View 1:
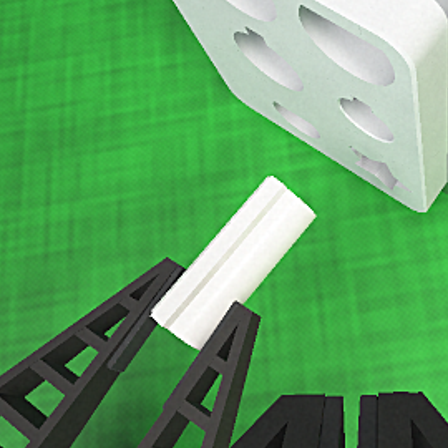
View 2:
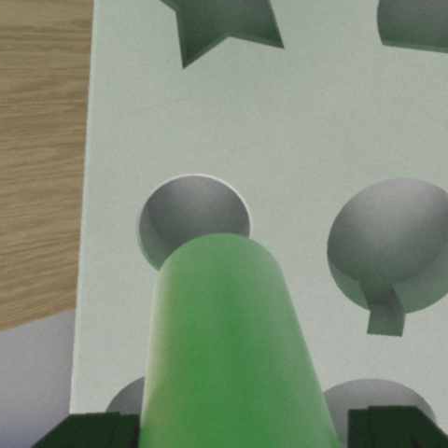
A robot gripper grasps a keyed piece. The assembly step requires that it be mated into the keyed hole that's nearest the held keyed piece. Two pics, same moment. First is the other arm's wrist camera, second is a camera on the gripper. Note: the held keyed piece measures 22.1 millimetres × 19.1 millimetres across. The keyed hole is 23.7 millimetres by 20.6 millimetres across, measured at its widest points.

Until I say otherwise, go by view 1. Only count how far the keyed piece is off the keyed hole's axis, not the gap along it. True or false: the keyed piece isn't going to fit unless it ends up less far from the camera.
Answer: True
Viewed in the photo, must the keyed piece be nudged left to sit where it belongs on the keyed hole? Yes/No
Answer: No
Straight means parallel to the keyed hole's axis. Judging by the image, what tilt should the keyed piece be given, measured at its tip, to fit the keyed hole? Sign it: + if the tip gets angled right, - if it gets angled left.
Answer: -3°
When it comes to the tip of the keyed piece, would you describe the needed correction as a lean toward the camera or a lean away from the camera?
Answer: Away
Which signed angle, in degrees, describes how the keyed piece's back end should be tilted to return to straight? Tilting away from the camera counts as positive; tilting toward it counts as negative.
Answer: -2°
